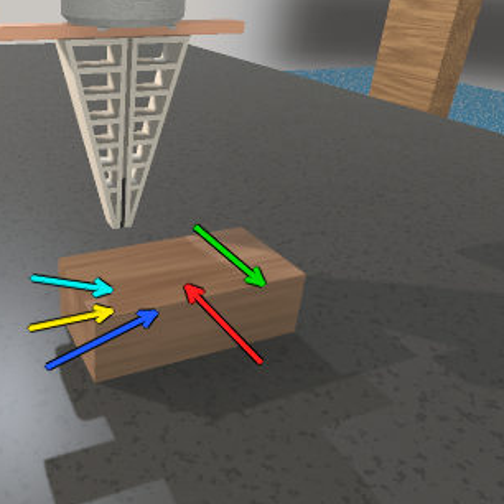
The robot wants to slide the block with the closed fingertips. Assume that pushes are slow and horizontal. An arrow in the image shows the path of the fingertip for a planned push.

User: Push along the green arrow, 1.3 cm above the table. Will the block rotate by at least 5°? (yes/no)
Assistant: yes
